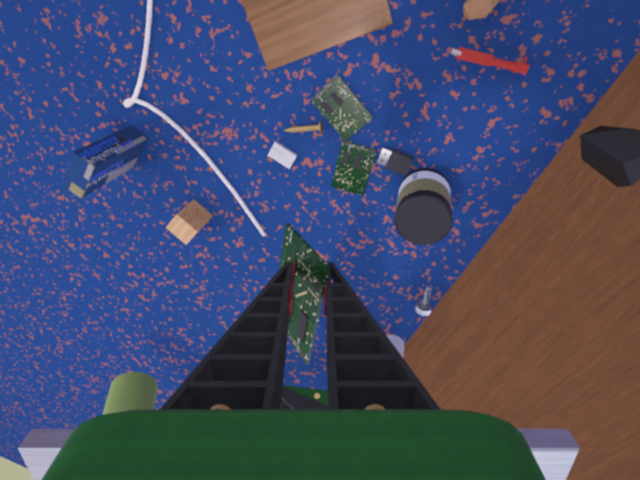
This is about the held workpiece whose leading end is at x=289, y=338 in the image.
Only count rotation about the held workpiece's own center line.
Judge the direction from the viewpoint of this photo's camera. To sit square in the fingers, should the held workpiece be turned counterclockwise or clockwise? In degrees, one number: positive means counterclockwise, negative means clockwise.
-30

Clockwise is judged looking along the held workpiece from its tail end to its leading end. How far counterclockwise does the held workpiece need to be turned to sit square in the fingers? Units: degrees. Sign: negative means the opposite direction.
-30

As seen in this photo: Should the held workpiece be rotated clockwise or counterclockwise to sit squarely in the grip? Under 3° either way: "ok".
clockwise
